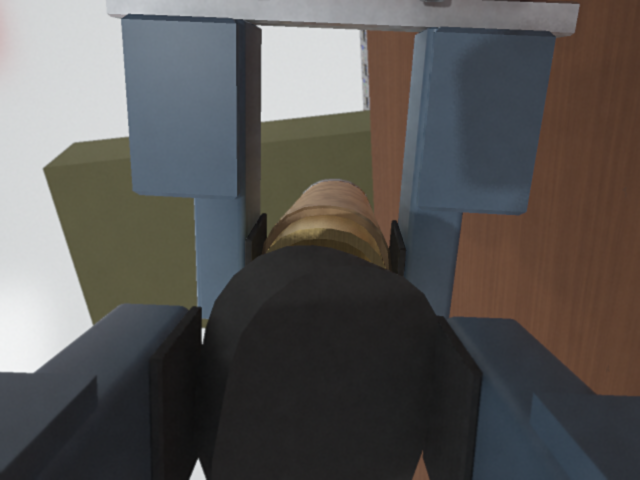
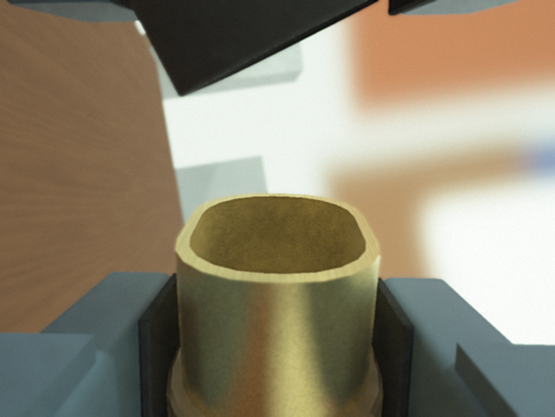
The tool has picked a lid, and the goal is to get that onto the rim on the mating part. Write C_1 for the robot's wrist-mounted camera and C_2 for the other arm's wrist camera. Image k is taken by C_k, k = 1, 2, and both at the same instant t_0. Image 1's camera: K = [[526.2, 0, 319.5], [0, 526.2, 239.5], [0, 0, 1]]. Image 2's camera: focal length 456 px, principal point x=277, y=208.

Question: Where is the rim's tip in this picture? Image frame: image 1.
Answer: x=320, y=315
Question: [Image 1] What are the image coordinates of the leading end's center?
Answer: x=296, y=371
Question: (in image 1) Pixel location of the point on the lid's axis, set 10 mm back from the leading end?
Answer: x=324, y=401
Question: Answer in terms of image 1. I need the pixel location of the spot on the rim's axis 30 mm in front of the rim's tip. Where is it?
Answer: x=310, y=383
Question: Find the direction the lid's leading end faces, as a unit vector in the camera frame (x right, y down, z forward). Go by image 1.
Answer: [-0.41, -0.18, 0.90]
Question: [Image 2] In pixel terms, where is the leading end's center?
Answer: x=300, y=38
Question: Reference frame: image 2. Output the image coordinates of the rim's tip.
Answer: x=278, y=226
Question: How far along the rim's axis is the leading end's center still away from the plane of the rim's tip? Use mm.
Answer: 24.9 mm
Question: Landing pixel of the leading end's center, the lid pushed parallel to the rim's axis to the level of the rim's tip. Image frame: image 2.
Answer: x=294, y=225
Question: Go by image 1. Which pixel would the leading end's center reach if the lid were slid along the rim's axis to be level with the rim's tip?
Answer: x=308, y=318
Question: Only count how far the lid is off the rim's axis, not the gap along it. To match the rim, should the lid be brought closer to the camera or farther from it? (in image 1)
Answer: Closer
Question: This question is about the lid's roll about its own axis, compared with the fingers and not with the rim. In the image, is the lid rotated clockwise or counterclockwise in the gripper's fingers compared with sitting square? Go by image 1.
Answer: clockwise
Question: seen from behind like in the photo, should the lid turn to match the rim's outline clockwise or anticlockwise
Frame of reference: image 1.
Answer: anticlockwise
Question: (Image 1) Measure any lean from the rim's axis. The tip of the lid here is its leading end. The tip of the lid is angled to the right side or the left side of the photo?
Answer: It is angled to the left side.
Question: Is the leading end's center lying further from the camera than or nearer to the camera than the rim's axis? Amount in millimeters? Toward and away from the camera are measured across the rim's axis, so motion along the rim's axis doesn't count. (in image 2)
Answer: 0.7 mm further
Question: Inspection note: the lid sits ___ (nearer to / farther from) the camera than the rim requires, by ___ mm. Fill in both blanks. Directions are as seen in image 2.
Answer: Farther from, 0.7 mm
